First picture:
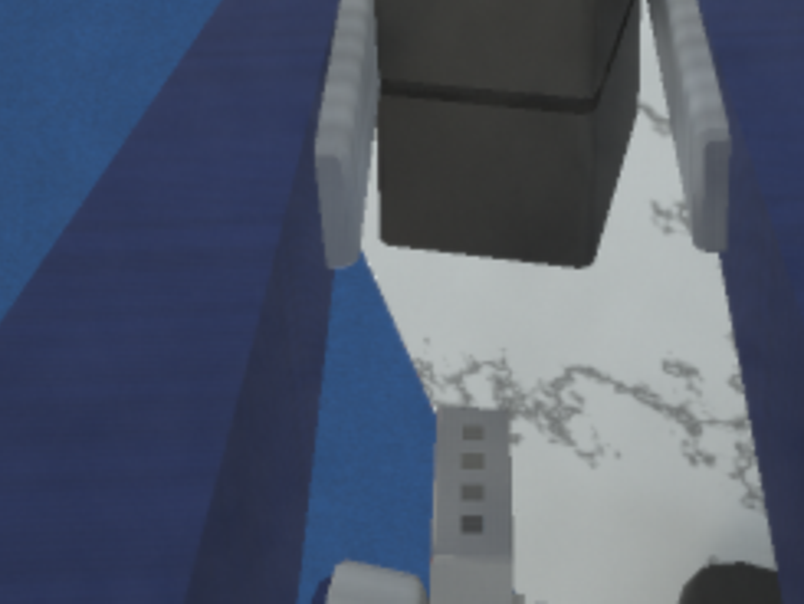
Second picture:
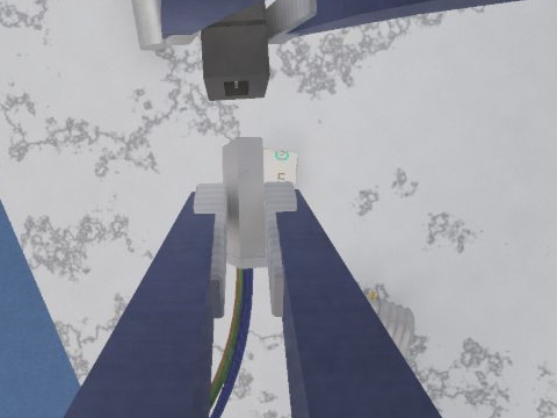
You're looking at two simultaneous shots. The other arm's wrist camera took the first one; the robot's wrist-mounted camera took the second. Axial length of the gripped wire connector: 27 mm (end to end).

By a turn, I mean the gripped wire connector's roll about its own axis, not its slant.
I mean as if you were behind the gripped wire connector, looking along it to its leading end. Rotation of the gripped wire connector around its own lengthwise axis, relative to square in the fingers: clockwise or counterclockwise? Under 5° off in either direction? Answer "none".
clockwise
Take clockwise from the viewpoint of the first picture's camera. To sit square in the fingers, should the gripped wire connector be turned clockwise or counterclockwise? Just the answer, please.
clockwise
